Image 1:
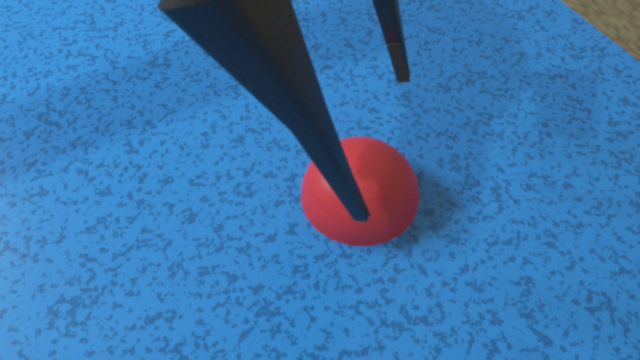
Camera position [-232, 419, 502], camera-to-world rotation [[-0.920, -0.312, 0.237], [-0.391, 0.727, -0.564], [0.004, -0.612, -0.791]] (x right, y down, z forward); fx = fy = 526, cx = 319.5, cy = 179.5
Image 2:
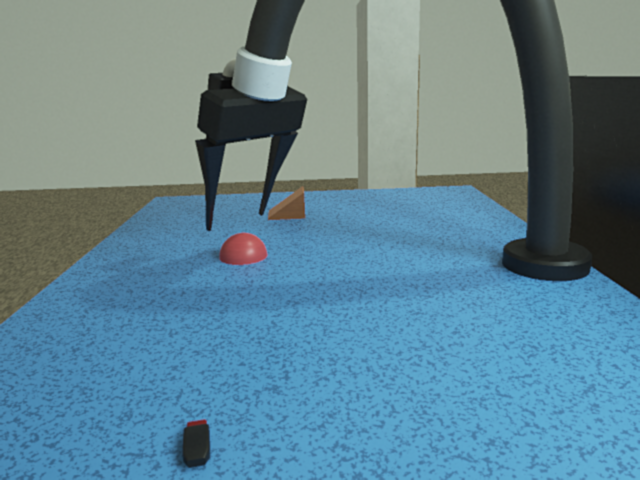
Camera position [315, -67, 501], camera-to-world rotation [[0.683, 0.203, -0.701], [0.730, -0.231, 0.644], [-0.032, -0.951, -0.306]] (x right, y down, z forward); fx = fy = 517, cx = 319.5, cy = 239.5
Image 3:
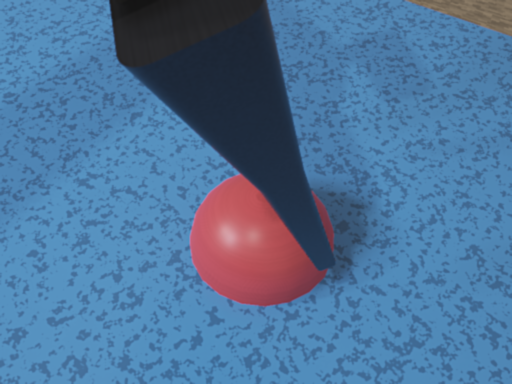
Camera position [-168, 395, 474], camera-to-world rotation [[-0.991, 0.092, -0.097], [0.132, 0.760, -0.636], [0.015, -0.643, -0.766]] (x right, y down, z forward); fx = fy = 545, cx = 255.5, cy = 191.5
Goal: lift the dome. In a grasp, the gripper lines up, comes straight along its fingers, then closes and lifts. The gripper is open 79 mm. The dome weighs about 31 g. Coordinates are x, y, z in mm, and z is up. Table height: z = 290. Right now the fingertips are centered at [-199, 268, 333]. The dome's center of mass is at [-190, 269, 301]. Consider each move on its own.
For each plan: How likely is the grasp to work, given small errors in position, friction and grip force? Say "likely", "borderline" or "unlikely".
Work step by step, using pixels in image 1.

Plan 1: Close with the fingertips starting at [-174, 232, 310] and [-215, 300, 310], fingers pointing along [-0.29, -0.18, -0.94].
Open fingertips: [357, 108] and [392, 239]
Their height above the table: 20 mm
Way in: clear.
The fingers overlap it by 10 mm from their tips.
They meet a corner or a slope.
That's too steep for friction to hold.
Answer: unlikely

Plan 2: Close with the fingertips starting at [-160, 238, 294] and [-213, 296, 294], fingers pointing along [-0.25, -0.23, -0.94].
Open fingertips: [327, 130] and [386, 252]
Their height above the table: 4 mm
Way in: clear.
The fingers overlap it by 25 mm from their tips.
Width at the pads: 57 mm
Once gripped, the pads press on it about 5° from head-on.
Weight: about 31 g
Center of mass: [360, 181]
The pads can hold that.
Answer: likely
